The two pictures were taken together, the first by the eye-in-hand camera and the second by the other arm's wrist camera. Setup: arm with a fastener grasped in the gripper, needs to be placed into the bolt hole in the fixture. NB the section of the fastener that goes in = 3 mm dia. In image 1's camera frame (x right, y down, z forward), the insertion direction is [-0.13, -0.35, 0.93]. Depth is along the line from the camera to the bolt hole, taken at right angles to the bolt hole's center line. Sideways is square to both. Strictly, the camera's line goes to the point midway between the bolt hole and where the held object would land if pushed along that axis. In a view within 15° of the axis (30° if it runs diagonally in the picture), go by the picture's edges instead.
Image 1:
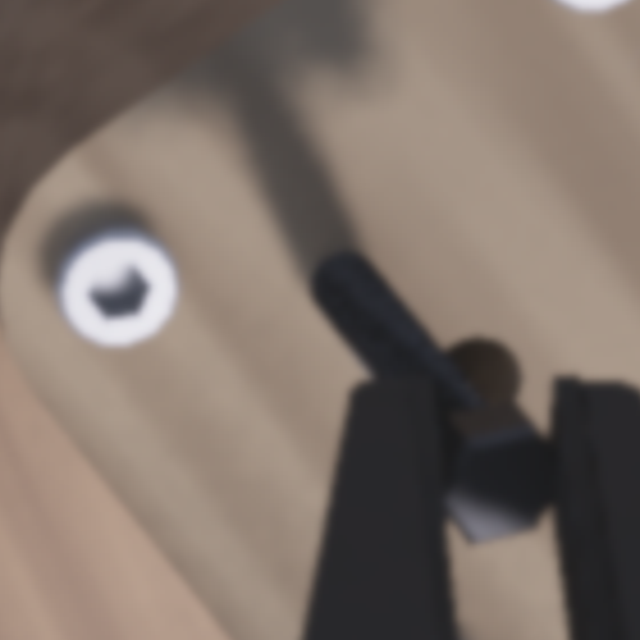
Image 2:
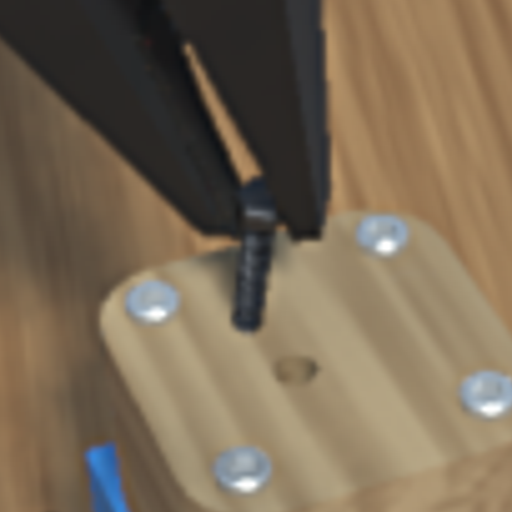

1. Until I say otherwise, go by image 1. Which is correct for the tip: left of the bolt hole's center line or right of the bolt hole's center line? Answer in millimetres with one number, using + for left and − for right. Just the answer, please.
2.8
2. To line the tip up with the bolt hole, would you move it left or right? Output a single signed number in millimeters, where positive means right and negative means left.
2.8
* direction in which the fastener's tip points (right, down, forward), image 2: [-0.03, 0.64, 0.77]
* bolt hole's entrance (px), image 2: (295, 370)
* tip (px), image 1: (341, 281)
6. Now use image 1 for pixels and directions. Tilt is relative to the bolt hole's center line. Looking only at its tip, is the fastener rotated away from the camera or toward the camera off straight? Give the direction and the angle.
Toward the camera, 9°
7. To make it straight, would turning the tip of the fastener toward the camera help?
No
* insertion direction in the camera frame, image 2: [0.10, 0.73, 0.68]
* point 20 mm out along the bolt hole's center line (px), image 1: (598, 604)
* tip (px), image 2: (246, 322)
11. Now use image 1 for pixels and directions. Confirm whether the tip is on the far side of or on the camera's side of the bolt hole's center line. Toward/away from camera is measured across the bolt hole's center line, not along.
camera's side
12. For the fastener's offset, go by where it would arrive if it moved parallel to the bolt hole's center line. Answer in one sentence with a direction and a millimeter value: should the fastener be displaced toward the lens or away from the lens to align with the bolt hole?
It should be displaced 7.1 mm away from the lens.
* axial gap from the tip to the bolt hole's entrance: 0.4 mm
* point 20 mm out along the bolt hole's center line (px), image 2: (285, 199)
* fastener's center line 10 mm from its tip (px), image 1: (434, 398)
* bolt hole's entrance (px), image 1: (474, 382)
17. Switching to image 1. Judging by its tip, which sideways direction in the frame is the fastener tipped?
Left
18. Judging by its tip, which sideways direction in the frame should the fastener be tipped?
Right
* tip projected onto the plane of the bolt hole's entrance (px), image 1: (339, 277)
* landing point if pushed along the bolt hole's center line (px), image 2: (247, 325)
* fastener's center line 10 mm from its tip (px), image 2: (256, 249)
